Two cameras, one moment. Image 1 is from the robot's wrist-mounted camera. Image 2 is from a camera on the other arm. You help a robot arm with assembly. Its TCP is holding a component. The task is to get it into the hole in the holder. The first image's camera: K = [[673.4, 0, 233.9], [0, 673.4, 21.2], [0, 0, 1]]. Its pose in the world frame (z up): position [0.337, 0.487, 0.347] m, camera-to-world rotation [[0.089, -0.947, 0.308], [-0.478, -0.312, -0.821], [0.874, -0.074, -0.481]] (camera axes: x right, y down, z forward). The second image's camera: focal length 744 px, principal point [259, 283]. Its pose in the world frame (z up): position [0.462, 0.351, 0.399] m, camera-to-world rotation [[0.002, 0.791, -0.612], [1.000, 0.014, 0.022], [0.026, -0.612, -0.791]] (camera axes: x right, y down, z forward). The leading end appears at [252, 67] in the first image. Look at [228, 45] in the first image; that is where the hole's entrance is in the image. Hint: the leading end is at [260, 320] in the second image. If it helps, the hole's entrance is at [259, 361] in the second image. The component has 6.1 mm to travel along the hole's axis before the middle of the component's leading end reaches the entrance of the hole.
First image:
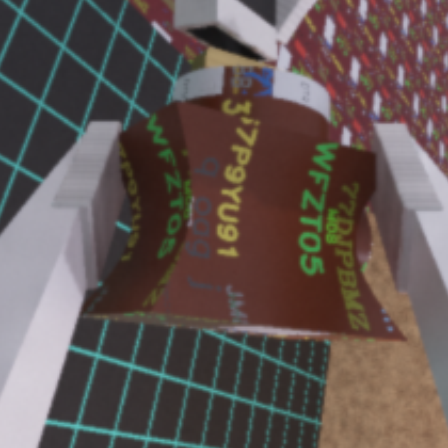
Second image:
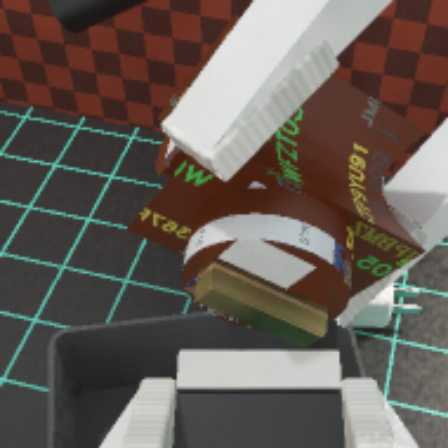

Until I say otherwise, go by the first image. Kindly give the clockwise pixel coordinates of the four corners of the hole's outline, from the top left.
[184, 29], [214, 24], [268, 59], [241, 63]
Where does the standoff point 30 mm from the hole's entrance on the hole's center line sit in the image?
[227, 173]
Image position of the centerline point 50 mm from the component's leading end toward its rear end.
[237, 300]
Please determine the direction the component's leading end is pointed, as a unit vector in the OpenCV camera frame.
[0.07, -0.89, 0.45]
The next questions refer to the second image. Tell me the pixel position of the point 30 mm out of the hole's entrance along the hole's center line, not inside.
[259, 242]
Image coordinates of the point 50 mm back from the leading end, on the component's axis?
[287, 139]
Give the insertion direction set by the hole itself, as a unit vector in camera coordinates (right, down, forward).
[0.00, 0.84, -0.54]
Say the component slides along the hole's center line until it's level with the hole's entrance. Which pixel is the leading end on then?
[260, 347]
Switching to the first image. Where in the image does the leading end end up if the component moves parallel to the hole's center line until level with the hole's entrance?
[252, 41]
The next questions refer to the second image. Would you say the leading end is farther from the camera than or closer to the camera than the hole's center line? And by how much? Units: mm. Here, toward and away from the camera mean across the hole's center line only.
closer, 6.5 mm
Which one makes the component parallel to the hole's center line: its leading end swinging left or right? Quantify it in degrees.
right, 7°
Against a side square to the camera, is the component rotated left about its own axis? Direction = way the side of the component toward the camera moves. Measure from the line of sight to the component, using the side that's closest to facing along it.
no
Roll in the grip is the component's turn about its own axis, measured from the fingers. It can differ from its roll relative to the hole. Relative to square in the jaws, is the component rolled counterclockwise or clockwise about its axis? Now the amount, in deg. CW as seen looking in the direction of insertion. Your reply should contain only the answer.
clockwise, 32°
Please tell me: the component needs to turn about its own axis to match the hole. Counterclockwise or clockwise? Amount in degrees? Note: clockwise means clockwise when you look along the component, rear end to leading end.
clockwise, 32°
